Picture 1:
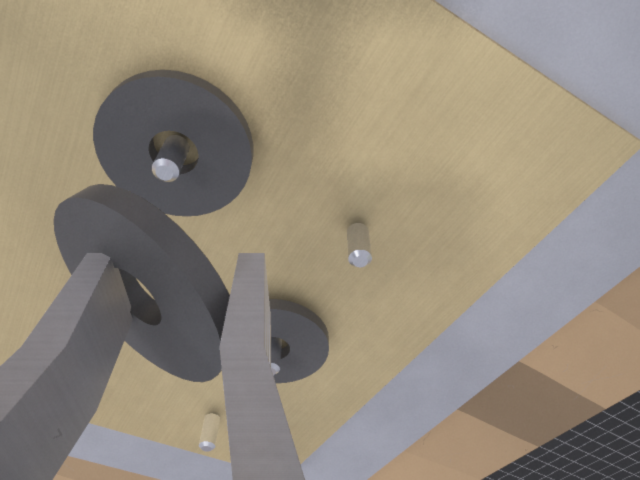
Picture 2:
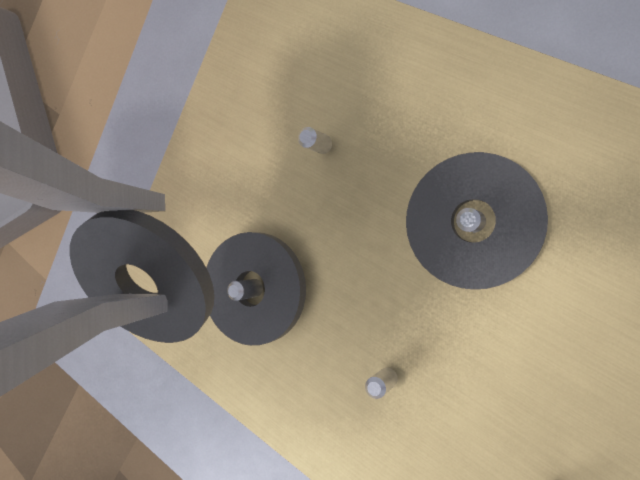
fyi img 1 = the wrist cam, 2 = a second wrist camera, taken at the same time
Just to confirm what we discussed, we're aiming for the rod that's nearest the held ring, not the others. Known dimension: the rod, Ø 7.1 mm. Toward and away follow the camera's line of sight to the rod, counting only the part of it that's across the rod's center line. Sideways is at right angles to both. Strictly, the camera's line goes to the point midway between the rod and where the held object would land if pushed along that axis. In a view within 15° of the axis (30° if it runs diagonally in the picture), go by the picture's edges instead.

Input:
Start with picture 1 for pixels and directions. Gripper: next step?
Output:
Swing the held ring's back end 27° right and 18° to the near side, pivoting on its leading end. Shift the held ring 0.74 cm left and 0.46 cm to the far side. Then slide it straight on.
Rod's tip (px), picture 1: (164, 172)
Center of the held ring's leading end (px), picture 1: (155, 281)
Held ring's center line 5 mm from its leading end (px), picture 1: (135, 296)
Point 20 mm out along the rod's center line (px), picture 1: (143, 217)
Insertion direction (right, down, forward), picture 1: [0.00, -0.62, 0.78]
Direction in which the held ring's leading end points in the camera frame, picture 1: [0.53, -0.54, 0.65]
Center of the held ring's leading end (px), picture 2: (147, 273)
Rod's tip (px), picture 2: (233, 291)
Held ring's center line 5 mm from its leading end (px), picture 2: (136, 284)
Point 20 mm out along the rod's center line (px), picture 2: (198, 296)
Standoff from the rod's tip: 4.24 cm
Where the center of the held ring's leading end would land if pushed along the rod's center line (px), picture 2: (231, 267)
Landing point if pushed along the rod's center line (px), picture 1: (197, 171)
